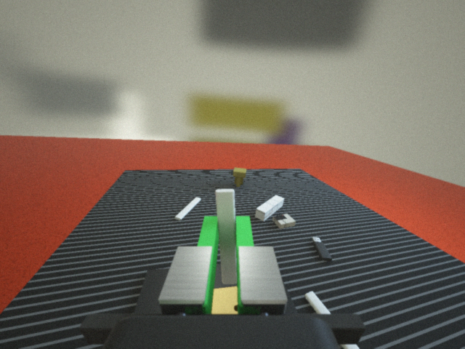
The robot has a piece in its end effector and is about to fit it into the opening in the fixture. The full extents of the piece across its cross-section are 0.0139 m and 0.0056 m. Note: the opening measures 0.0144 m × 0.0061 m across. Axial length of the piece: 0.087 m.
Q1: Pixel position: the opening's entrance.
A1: [240, 307]

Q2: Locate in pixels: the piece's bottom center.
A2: [230, 281]

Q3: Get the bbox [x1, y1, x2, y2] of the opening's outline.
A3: [233, 303, 247, 311]

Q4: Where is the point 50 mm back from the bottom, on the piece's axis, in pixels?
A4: [227, 233]

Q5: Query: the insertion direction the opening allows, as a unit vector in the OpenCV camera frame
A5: [-0.08, 0.93, 0.37]

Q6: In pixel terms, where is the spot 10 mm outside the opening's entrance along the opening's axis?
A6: [241, 301]

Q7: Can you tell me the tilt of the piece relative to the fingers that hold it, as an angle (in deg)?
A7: 96 degrees

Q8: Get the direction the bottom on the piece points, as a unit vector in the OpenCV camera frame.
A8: [0.04, 0.96, 0.29]

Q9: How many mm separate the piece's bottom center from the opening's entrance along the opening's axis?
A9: 41.8 mm

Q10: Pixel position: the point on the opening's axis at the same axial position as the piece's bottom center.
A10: [245, 278]

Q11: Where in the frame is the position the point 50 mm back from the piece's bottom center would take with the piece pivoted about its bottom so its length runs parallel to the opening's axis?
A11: [235, 236]

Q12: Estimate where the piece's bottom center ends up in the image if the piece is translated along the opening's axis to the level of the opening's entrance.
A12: [226, 311]

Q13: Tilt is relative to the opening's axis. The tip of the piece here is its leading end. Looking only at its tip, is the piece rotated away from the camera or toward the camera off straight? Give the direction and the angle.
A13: Toward the camera, 3°

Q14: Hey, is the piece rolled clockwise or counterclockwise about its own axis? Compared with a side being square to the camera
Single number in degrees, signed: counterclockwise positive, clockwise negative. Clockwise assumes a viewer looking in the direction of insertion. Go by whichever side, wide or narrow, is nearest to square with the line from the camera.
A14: -4

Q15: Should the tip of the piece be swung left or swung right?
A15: It should be swung left.

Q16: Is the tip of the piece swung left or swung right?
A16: It's swung right.

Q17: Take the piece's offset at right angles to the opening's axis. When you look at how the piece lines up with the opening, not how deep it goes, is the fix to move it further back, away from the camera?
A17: Yes

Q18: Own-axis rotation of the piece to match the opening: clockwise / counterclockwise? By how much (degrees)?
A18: counterclockwise, 10 degrees

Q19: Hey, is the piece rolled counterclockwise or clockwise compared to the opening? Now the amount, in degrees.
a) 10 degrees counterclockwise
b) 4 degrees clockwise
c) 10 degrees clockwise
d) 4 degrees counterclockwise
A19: c

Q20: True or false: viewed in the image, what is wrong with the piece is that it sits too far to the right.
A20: False

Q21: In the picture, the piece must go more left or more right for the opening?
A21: More right

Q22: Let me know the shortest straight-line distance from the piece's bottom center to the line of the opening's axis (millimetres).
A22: 14.7 mm
